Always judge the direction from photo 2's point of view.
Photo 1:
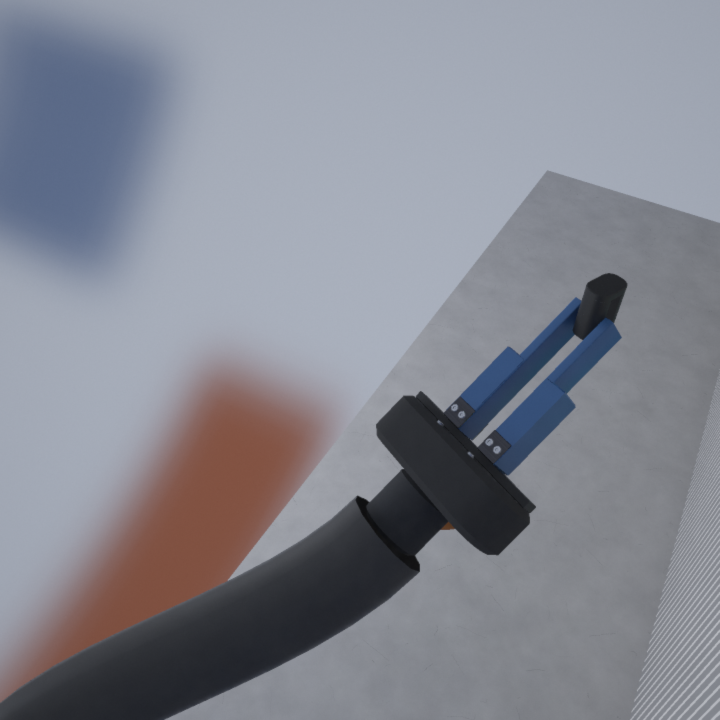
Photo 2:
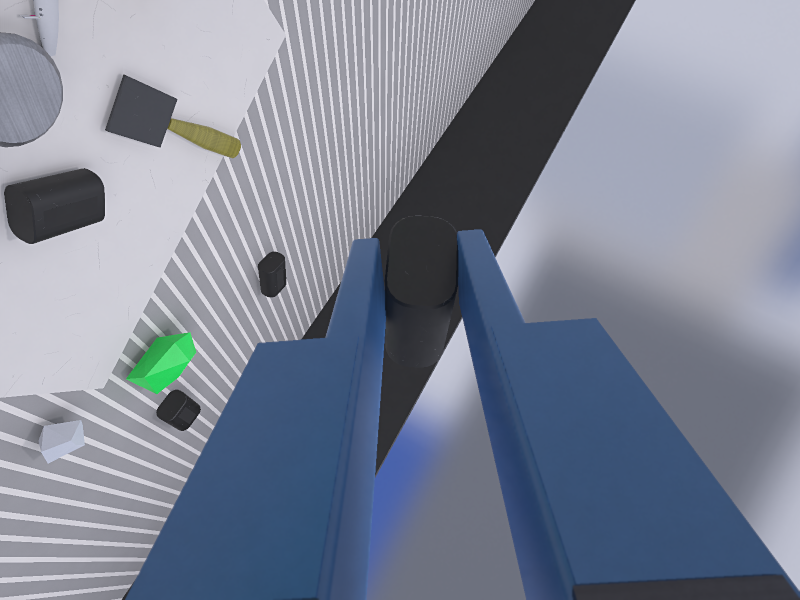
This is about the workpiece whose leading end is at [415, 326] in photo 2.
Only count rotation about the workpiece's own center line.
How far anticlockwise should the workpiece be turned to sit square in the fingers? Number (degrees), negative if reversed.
7

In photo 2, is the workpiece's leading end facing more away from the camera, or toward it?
Away
